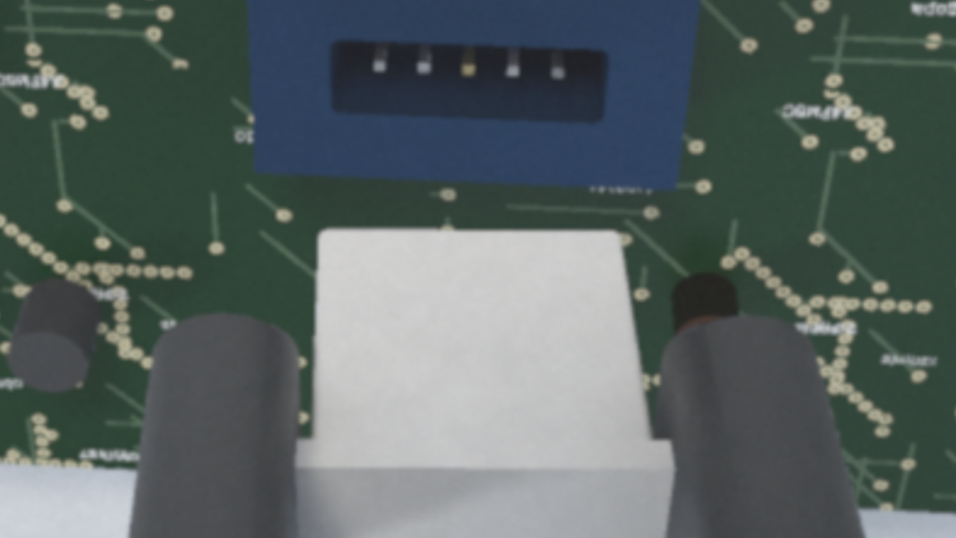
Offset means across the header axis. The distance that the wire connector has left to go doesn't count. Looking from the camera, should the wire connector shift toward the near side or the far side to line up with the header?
Near side
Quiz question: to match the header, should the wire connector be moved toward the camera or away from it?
Toward it
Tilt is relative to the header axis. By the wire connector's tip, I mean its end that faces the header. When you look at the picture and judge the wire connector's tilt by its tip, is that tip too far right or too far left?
The tip is too far left.
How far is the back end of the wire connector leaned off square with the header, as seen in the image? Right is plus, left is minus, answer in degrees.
4°
